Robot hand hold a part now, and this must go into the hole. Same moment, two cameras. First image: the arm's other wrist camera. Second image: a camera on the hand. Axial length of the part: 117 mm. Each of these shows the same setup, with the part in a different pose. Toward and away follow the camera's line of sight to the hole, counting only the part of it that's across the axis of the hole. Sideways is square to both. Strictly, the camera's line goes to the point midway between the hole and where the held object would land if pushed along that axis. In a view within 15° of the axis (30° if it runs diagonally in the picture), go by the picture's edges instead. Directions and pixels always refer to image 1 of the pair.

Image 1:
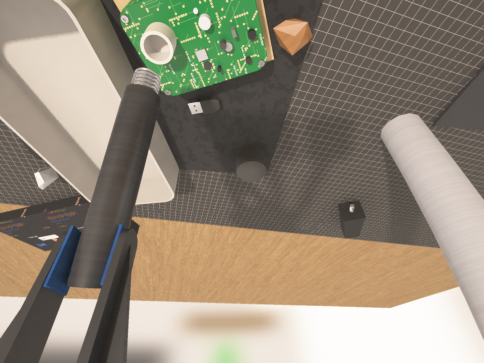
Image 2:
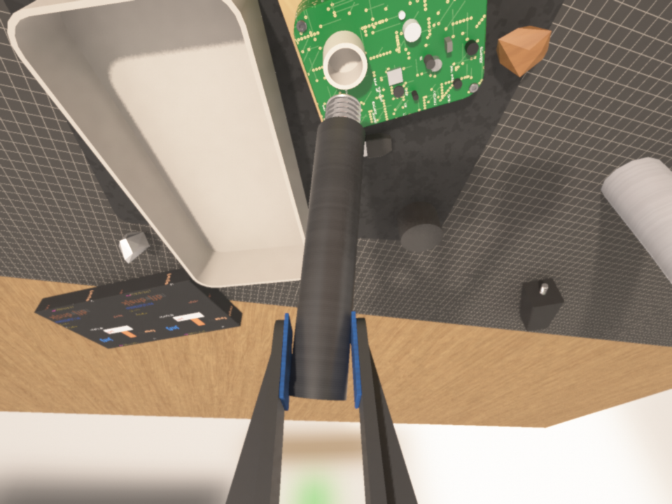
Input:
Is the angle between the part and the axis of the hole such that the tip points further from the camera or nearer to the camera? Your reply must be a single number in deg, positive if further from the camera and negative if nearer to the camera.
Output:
-19.2

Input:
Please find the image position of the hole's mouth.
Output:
[156, 48]

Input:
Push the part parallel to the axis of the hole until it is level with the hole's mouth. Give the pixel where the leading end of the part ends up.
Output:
[156, 57]

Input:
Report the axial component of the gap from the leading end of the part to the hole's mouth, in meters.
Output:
0.026

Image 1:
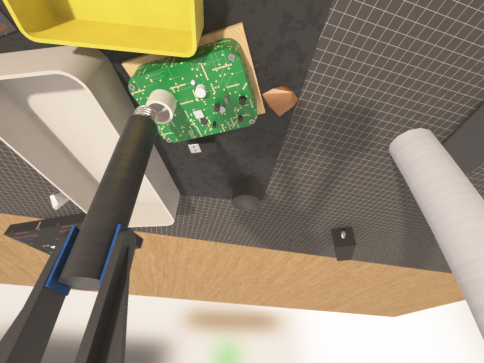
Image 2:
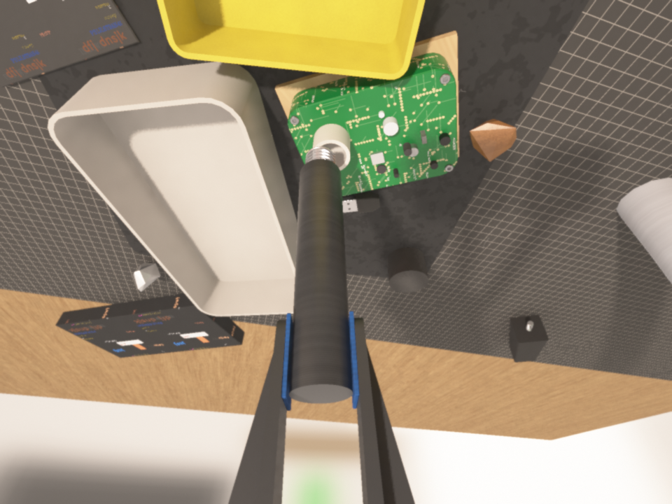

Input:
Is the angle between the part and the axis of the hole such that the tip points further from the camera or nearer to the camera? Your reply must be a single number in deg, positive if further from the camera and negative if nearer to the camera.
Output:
1.7

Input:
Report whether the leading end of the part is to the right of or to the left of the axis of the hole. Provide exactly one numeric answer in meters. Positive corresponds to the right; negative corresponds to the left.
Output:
-0.007

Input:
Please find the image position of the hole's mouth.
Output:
[158, 112]

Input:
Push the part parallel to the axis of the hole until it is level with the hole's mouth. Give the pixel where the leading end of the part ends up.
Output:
[149, 107]

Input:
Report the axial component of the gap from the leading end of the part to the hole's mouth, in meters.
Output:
0.009

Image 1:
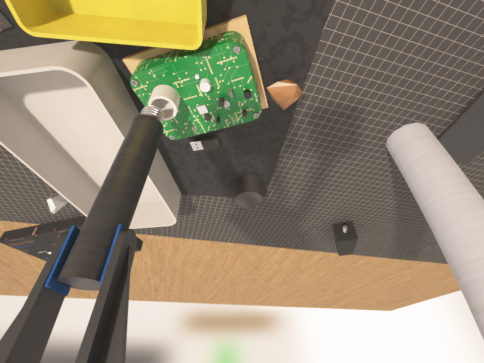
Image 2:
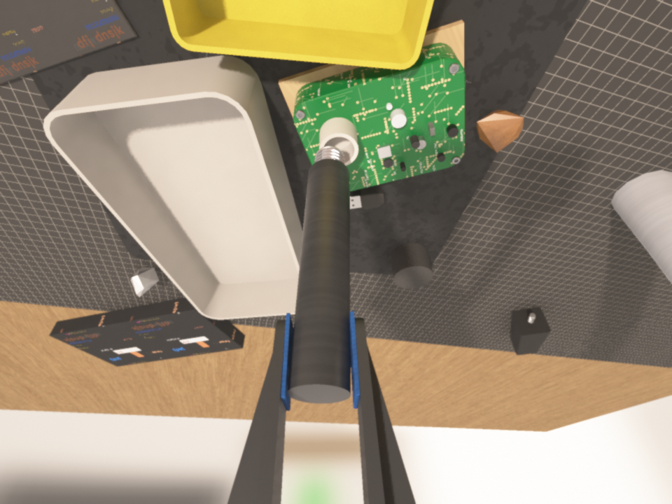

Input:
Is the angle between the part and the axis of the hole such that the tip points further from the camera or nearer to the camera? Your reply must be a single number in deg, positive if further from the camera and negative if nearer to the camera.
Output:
-1.0

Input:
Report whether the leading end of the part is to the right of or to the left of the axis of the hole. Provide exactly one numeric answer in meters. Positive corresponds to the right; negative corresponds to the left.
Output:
-0.005

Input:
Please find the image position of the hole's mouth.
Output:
[162, 108]

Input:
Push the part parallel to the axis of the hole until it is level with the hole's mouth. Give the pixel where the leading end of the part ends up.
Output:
[155, 107]

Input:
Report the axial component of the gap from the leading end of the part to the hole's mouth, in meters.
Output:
0.008
